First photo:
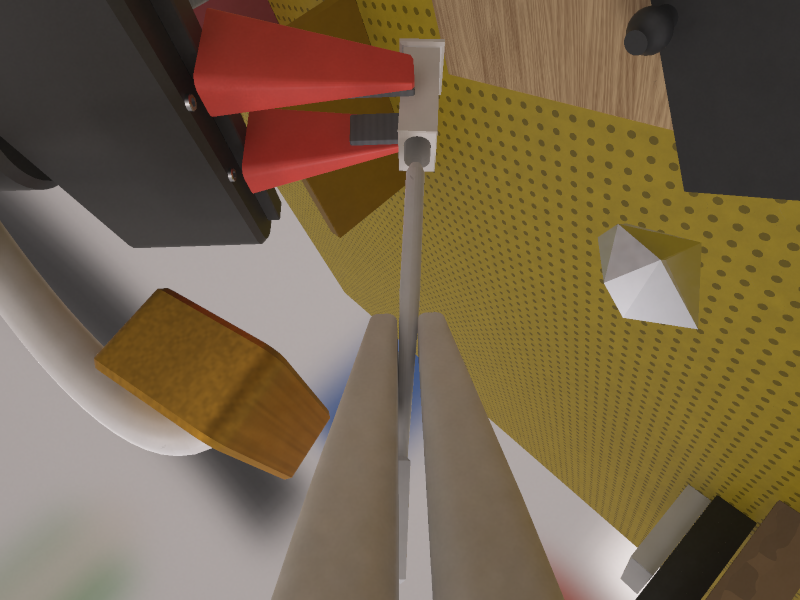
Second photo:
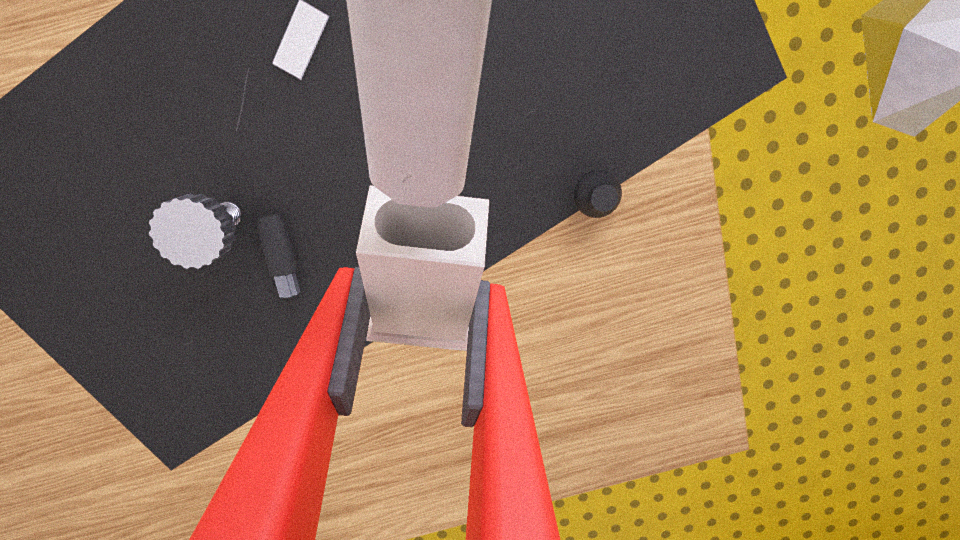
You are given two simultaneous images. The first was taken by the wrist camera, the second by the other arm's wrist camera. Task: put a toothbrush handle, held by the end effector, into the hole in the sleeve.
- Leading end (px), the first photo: [415, 169]
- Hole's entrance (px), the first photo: [417, 153]
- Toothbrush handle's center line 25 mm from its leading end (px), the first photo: [412, 239]
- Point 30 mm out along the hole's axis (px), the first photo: [412, 233]
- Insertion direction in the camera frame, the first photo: [0.06, -0.93, 0.37]
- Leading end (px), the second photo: [417, 195]
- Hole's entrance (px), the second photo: [425, 223]
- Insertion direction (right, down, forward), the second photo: [-0.11, 0.44, 0.89]
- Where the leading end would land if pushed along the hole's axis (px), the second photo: [417, 223]
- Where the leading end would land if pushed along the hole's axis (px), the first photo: [416, 150]
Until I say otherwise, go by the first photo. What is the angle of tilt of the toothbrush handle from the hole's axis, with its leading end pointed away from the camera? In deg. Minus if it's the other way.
-0.2
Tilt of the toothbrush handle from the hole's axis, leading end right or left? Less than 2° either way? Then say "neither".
neither
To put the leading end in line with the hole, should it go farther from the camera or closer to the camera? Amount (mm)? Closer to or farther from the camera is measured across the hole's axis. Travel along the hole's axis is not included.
1.2 mm farther
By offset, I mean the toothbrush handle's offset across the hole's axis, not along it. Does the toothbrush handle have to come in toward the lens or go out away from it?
out
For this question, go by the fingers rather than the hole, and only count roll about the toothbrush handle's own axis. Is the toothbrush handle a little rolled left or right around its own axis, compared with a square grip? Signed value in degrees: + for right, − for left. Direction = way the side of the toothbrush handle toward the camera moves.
0.1
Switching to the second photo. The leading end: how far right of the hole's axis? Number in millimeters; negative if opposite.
-1.3
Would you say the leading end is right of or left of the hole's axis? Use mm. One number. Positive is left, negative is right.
1.3
